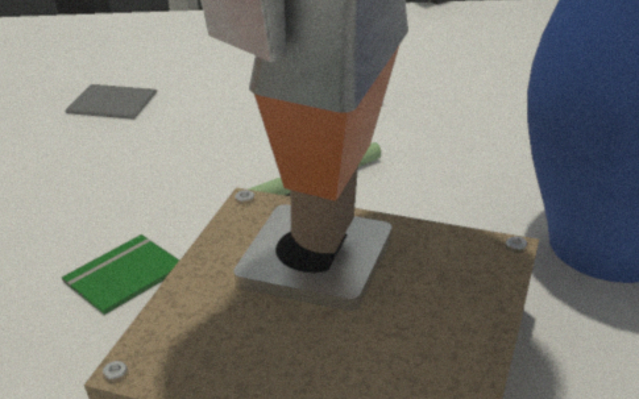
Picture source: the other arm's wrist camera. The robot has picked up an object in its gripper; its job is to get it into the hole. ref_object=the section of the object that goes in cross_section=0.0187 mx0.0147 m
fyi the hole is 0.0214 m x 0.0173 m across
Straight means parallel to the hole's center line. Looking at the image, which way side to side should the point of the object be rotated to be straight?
Right

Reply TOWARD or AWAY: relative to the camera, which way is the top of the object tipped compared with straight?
TOWARD

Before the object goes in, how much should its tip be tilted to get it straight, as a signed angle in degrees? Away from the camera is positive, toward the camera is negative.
-2°

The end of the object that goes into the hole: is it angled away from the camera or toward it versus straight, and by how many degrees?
Away from the camera, 2°

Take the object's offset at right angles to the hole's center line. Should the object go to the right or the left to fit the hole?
It should go to the left.

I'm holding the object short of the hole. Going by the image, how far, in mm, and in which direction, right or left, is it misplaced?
3.1 mm, right

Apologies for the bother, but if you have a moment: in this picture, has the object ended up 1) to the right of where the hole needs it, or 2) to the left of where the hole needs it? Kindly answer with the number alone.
1
